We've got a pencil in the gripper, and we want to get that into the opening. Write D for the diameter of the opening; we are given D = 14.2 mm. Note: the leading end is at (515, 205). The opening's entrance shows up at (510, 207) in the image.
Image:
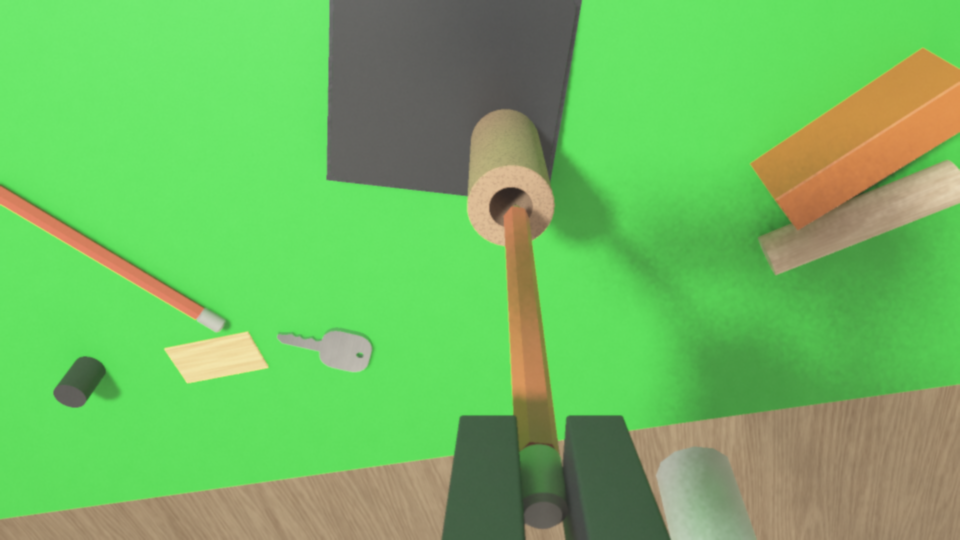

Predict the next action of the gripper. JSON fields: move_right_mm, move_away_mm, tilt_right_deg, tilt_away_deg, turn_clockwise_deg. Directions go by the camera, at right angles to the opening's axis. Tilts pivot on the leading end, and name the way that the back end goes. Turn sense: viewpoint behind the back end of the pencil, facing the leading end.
{"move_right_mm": -1.5, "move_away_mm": 1.1, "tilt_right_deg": 0, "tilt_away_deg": 0, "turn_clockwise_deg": 0}
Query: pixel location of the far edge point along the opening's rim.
(512, 227)
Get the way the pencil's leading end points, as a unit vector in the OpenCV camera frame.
[0.01, -0.46, 0.89]
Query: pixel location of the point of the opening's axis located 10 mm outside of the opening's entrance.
(511, 219)
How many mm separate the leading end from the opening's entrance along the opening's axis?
1 mm
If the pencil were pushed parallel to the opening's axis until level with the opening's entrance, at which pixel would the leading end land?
(515, 204)
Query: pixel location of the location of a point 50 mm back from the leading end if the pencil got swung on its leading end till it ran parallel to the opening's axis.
(523, 279)
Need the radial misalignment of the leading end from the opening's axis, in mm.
2 mm
